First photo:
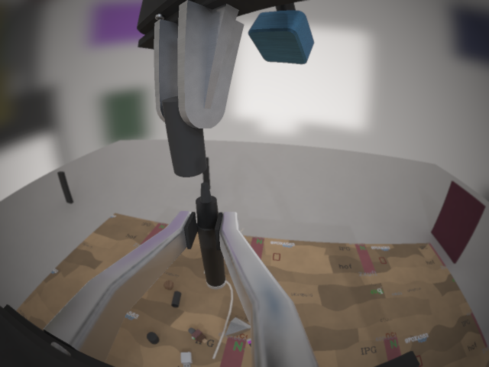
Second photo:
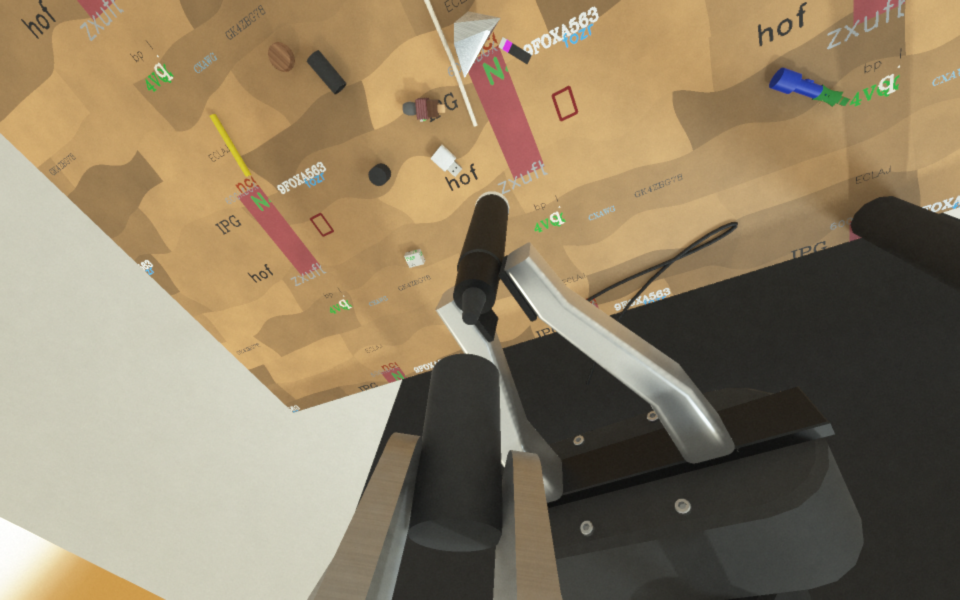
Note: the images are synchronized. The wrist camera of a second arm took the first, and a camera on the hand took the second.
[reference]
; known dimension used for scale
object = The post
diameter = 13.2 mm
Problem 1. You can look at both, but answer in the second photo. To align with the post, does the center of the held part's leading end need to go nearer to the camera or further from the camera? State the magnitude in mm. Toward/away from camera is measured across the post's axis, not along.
nearer, 8.5 mm
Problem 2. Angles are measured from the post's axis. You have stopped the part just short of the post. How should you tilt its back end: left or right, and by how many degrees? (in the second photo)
Left, 5°
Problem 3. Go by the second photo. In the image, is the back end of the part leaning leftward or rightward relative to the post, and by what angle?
Rightward, 5°
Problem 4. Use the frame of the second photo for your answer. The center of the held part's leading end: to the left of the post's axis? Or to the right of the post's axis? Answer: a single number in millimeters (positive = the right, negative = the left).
1.6
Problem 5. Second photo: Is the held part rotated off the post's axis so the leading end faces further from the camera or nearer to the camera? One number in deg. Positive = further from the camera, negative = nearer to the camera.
-7
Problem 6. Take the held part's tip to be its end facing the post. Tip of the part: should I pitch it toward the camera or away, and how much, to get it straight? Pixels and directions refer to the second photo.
Away, 7°
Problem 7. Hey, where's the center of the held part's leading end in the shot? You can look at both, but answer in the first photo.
(190, 168)
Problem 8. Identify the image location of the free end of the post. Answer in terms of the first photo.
(204, 183)
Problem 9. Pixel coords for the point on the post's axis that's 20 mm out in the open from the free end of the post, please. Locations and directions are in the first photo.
(201, 147)
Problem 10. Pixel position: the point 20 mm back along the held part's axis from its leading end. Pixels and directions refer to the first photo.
(184, 129)
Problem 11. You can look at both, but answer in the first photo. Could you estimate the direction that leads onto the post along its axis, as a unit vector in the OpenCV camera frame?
[0.00, 0.91, 0.42]
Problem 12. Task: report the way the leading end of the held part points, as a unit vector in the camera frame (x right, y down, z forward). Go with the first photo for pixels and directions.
[0.01, 0.84, 0.54]
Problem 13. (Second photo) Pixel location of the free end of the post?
(469, 319)
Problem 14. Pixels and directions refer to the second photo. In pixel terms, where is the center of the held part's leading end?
(465, 374)
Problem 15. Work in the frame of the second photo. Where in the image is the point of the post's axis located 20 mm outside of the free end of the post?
(458, 375)
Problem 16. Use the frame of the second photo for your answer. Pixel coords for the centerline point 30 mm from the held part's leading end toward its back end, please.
(457, 509)
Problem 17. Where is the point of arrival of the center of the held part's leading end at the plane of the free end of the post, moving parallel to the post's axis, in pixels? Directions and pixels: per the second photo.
(471, 344)
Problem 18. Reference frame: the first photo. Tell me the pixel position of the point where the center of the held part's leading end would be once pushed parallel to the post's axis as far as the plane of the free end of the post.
(192, 189)
